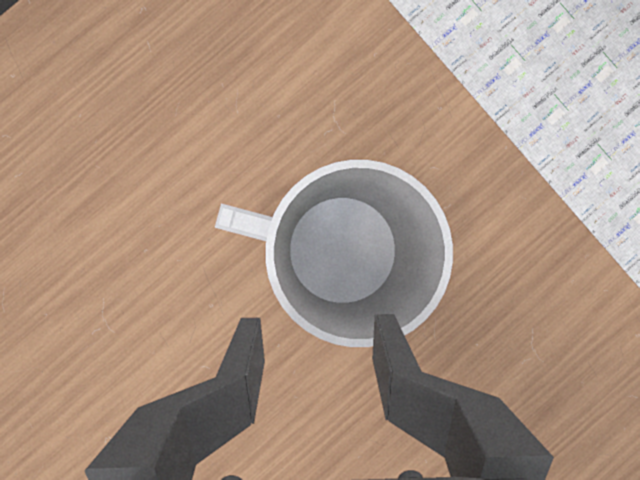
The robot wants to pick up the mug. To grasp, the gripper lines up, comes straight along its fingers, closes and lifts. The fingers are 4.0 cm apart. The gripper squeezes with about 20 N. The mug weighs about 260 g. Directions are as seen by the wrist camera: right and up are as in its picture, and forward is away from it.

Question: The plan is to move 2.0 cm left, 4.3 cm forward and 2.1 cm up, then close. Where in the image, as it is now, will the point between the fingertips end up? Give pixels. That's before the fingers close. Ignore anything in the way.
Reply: (278, 270)

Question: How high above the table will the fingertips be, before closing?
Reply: 8.9 cm

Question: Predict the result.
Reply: It's held firmly, and lifts cleanly.

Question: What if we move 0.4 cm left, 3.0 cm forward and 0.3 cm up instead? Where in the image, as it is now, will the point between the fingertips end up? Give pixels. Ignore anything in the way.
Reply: (309, 312)

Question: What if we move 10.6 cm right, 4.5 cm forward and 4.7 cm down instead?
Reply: (533, 406)

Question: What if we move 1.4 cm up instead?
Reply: (318, 301)

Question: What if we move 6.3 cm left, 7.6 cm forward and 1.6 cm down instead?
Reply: (211, 329)
